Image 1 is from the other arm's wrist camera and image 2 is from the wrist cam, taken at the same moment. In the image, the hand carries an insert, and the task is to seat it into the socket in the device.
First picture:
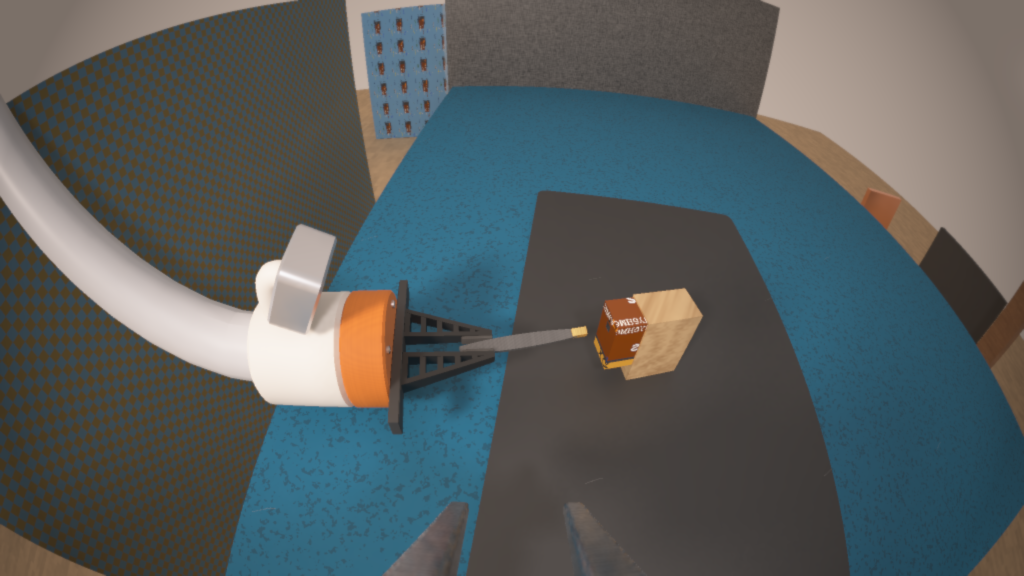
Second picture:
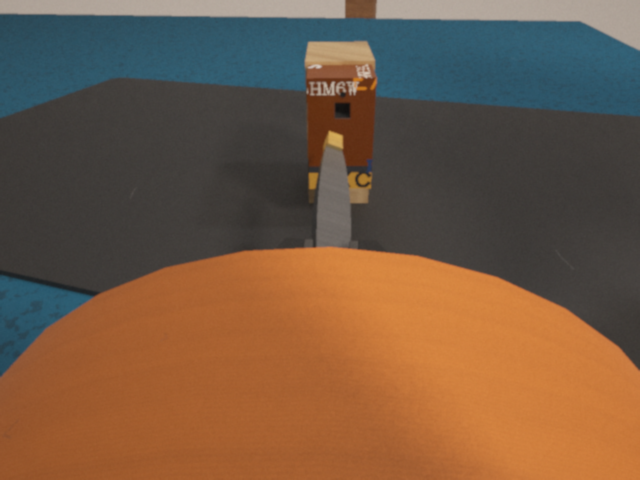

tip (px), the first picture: (586, 331)
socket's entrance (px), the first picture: (608, 326)
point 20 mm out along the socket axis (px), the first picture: (577, 330)
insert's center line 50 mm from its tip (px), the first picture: (507, 343)
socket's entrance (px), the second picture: (342, 110)
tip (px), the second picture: (333, 139)
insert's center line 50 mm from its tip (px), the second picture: (331, 229)
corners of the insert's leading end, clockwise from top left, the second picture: (328, 130), (342, 135), (337, 147), (323, 143)
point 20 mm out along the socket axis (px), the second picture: (344, 130)
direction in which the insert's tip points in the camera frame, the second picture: [0.03, -0.61, 0.79]
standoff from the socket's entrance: 12.6 mm
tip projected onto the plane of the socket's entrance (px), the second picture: (332, 126)
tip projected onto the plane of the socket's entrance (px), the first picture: (604, 328)
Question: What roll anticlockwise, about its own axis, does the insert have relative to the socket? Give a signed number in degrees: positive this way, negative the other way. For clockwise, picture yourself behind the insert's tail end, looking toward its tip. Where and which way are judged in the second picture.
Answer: -21
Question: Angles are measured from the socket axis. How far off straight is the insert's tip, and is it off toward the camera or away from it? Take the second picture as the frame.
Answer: 5°, toward the camera
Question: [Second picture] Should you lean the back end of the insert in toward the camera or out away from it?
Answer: toward
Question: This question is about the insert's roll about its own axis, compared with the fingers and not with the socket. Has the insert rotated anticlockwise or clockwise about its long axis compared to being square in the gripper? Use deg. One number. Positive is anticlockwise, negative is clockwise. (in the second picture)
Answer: -20
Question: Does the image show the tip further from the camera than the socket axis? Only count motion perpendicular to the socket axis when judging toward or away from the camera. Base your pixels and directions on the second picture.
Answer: yes
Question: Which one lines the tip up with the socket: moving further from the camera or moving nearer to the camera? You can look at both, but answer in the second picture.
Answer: nearer
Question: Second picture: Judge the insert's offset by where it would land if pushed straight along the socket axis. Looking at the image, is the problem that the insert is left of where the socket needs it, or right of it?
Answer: It's left of it.
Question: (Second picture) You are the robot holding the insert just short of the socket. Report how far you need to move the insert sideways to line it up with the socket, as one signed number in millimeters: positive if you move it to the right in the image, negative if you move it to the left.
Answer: +3.9 mm
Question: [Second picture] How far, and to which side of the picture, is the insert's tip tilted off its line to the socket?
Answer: 2° to the right
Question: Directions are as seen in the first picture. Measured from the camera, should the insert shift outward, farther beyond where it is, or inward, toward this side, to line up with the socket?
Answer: Inward
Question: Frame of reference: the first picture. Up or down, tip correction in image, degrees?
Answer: Down 2°
